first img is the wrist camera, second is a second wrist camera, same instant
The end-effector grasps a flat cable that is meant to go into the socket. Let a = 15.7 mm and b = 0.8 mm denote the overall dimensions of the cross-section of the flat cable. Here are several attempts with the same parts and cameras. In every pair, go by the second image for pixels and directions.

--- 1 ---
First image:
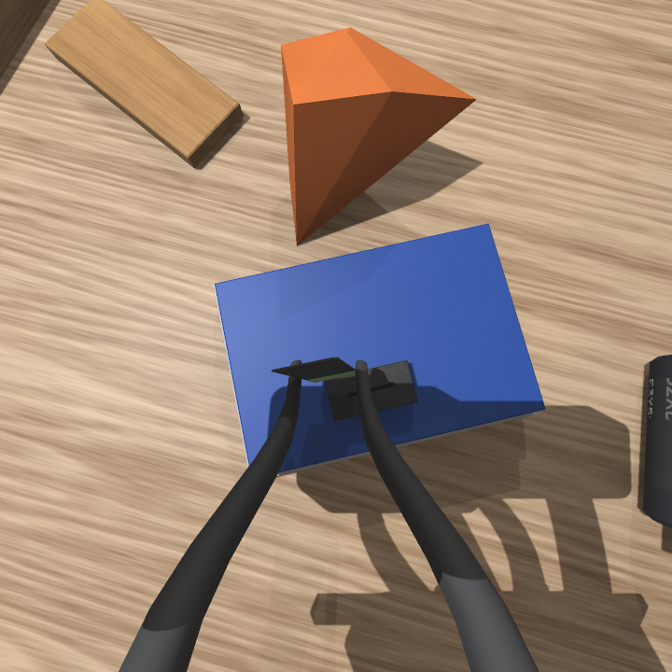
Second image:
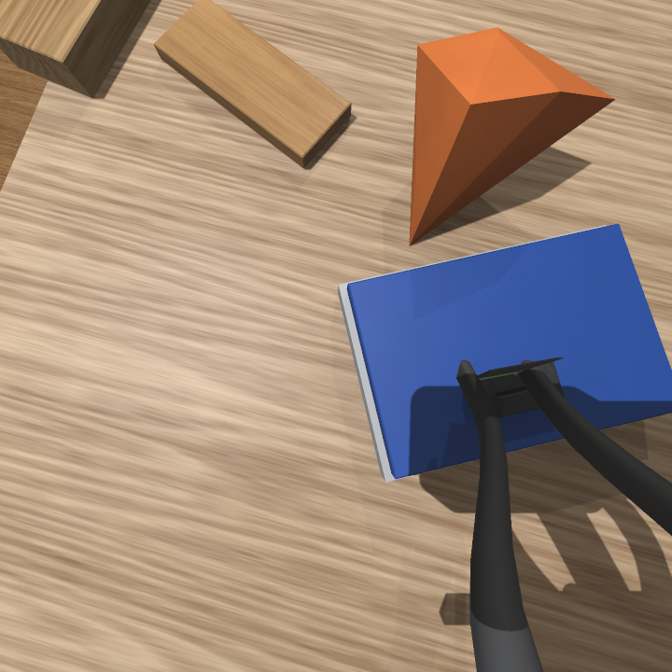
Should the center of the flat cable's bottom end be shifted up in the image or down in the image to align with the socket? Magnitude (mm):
down, 4.2 mm

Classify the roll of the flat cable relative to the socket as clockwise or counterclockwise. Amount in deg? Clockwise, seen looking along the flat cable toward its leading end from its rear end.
clockwise, 3°

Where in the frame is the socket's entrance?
[519, 390]

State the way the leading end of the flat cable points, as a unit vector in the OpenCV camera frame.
[0.21, 0.20, 0.96]

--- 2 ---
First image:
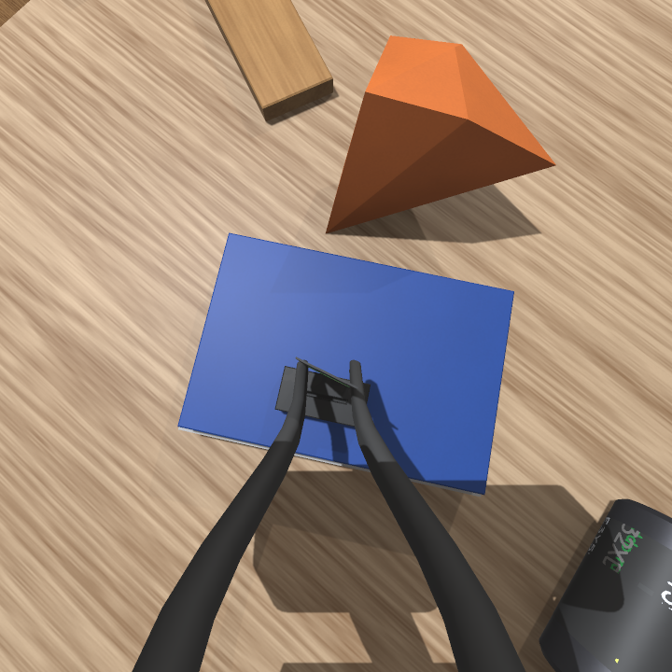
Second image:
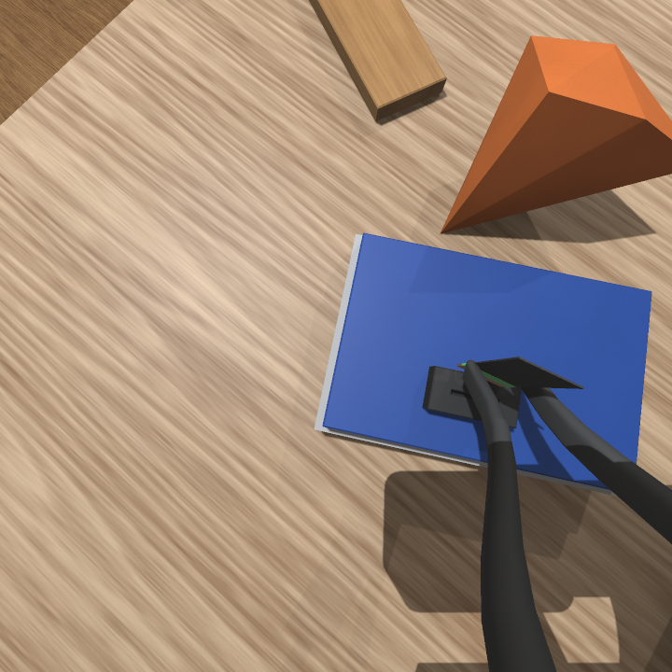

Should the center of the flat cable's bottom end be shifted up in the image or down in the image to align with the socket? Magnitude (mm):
down, 7.2 mm

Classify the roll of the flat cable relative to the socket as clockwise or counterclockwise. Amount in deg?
clockwise, 14°

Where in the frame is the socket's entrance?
[475, 396]

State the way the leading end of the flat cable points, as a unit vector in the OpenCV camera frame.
[0.00, 0.14, 0.99]

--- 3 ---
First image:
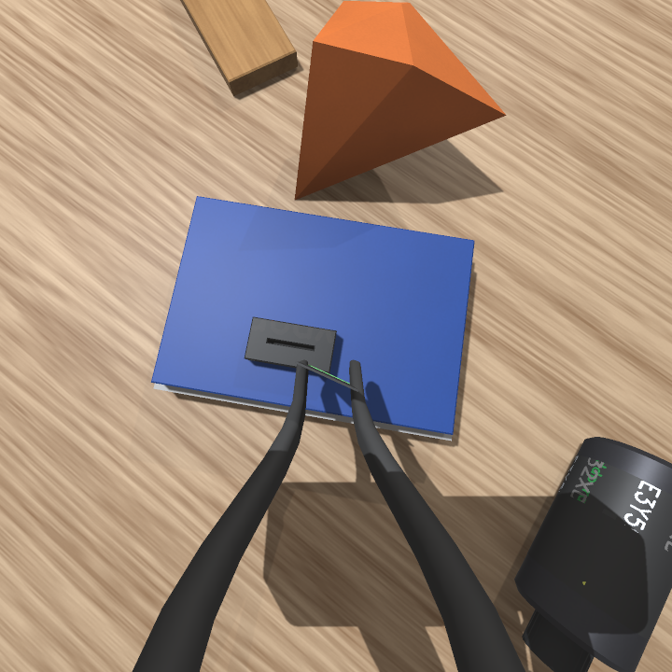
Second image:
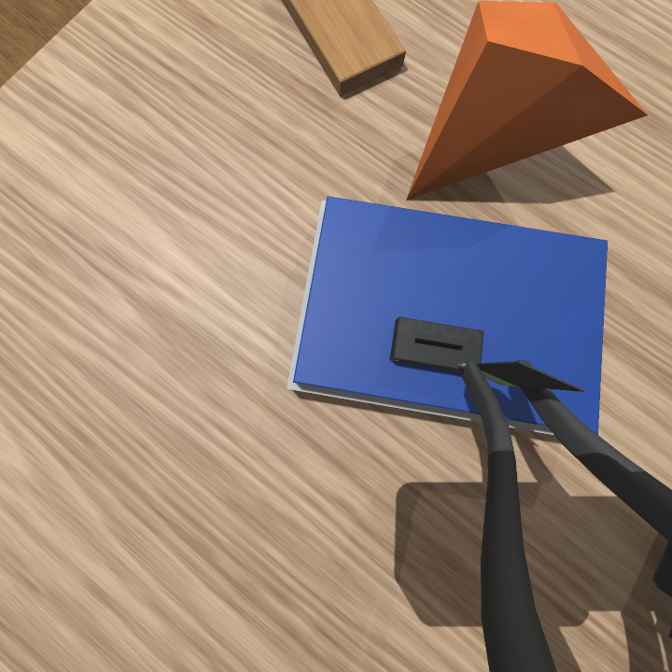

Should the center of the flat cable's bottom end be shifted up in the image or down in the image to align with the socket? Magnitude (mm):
up, 12.7 mm

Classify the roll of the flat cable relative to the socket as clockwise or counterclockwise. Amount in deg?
clockwise, 15°

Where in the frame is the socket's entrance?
[439, 344]

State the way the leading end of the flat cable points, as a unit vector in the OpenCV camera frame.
[0.01, 0.11, 0.99]

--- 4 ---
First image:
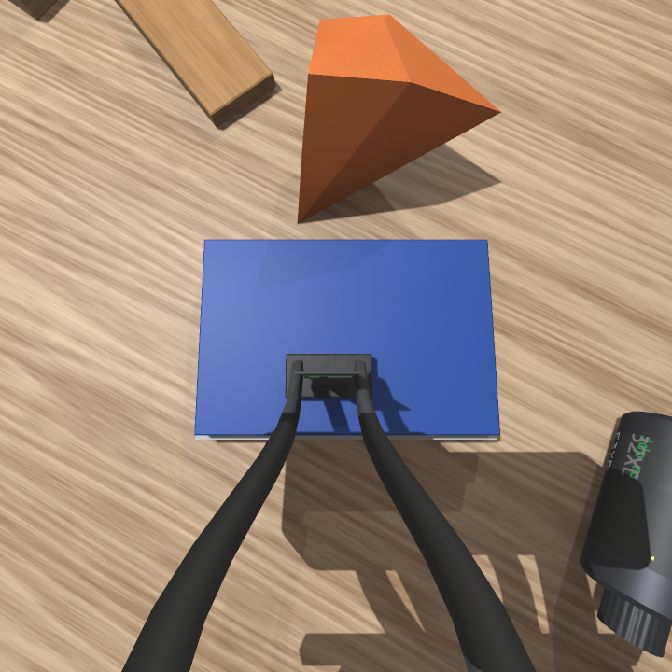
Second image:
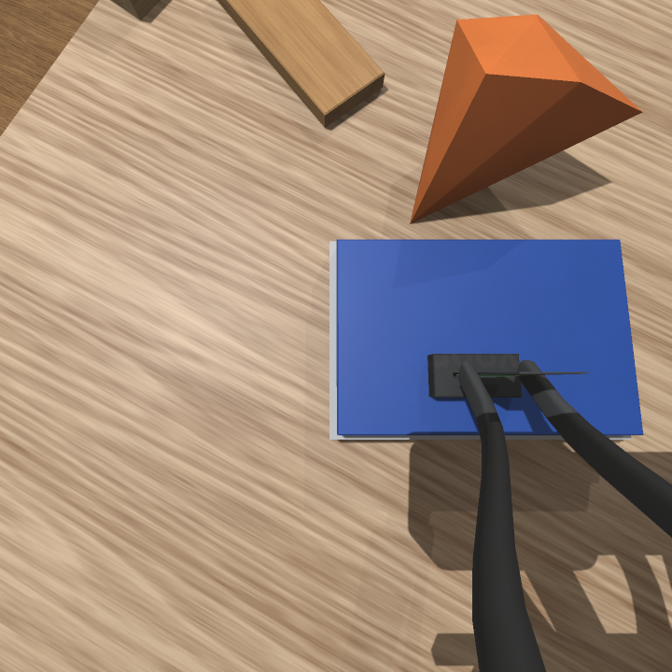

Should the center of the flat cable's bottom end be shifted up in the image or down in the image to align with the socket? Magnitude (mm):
0.0 mm

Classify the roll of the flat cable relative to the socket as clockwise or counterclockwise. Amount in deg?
0°

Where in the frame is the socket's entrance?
[477, 375]

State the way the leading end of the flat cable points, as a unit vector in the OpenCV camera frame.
[0.00, 0.14, 0.99]

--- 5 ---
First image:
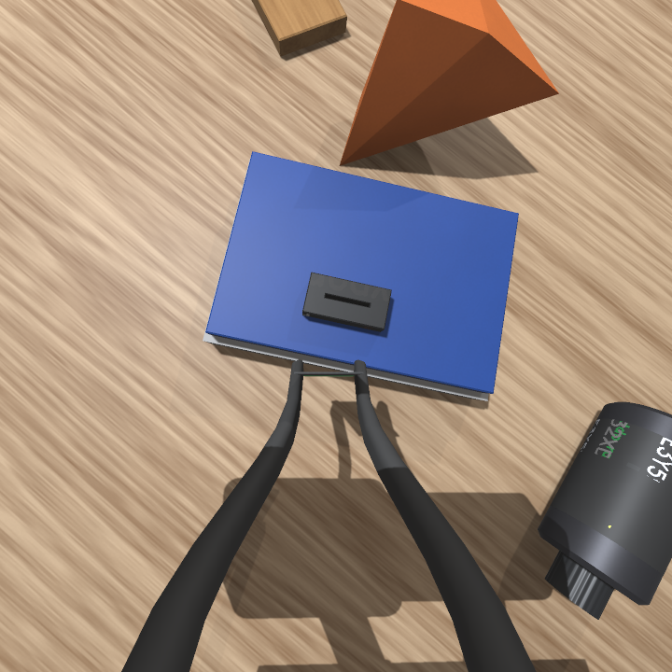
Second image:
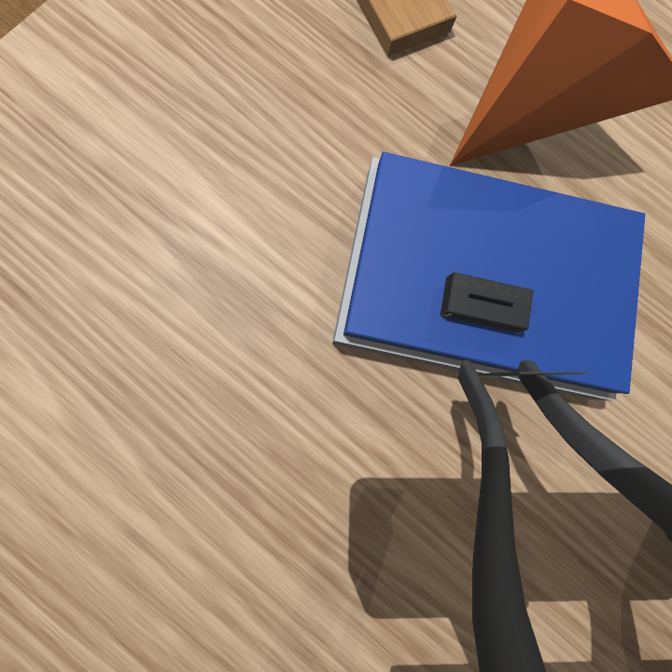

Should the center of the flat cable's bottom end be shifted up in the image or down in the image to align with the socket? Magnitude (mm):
up, 24.3 mm

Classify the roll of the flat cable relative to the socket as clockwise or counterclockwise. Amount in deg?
counterclockwise, 12°

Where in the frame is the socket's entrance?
[491, 300]

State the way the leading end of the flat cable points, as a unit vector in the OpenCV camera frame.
[0.00, 0.14, 0.99]
